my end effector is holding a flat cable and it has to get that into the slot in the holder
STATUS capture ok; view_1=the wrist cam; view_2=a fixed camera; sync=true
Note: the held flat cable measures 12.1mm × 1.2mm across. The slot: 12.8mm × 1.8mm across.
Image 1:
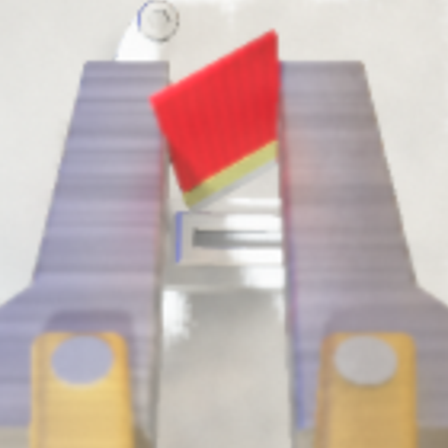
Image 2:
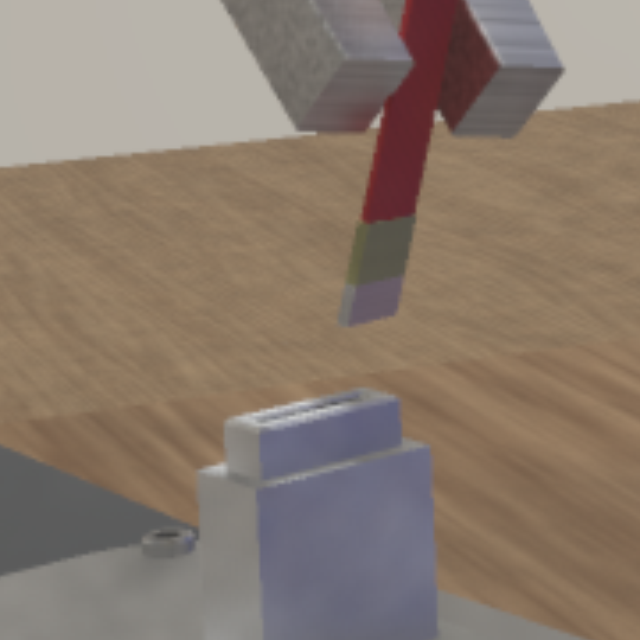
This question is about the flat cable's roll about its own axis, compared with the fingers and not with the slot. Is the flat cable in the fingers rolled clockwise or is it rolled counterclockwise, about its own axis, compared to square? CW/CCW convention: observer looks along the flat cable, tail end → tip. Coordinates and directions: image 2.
counterclockwise

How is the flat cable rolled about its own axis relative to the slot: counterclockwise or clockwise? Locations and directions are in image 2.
counterclockwise

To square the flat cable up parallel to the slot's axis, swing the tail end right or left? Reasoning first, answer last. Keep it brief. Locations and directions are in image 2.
Tip at [367, 319]
30 mm back along its center line: [430, 12]
If it were straight, that would be at [353, 8]
The difference has a component of 76.3 px right
At about 10.56 px/mm, that's 76.3 / 10.56 = 7.2 mm
Its tail end leans asin(7.2 / 30) = 14° that way, so its tip points left
=> left
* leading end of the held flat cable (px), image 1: [236, 183]
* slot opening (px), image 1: [249, 238]
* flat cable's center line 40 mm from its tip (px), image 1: [215, 76]
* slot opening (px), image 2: [312, 406]
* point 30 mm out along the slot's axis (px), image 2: [298, 98]
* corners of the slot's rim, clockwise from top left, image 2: [252, 418], [359, 392], [371, 395], [263, 421]
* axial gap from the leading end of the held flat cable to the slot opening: 8.8 mm
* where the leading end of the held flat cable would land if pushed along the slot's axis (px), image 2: [370, 409]
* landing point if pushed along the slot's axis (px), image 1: [223, 191]

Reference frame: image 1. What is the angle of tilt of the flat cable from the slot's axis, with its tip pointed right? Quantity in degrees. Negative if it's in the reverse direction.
12

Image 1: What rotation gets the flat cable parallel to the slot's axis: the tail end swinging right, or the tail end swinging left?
right
